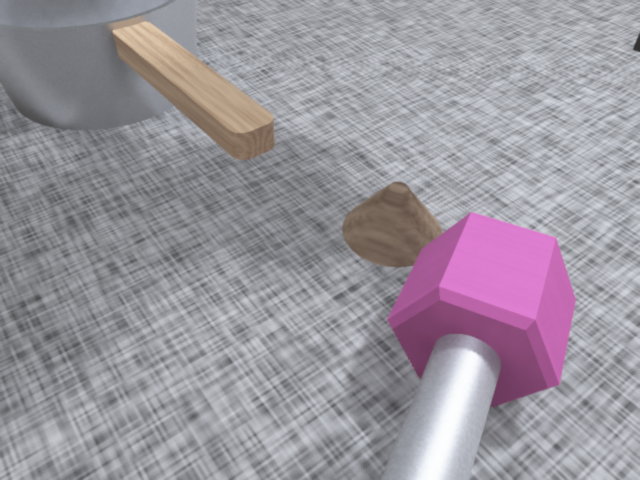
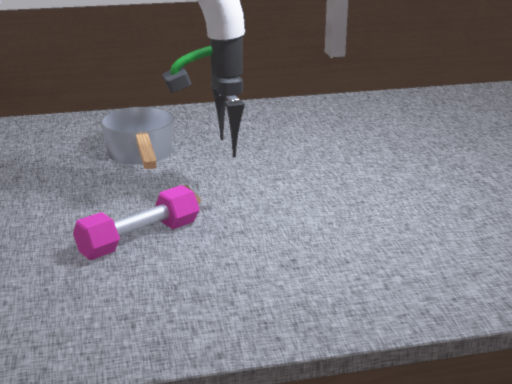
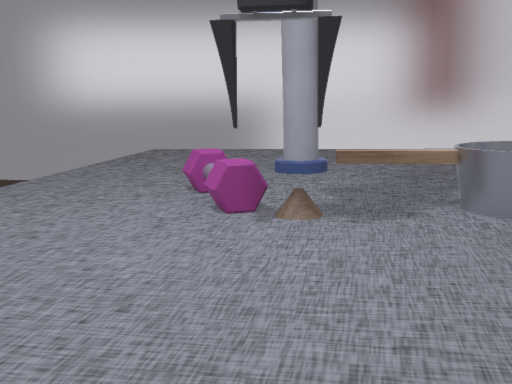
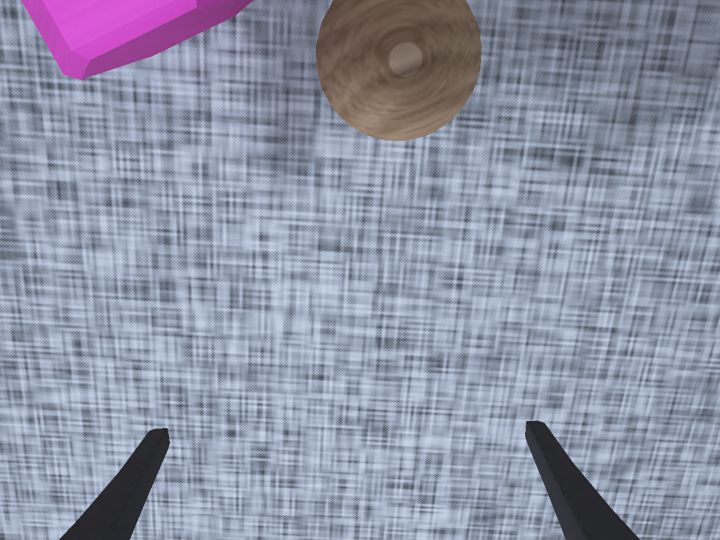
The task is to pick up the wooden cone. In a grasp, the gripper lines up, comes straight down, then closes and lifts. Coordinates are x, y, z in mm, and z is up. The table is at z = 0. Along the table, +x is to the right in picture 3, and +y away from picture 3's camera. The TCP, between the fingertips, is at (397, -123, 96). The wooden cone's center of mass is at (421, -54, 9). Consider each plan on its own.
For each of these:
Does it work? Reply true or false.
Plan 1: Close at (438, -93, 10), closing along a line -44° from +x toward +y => false
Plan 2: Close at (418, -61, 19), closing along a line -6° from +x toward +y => false
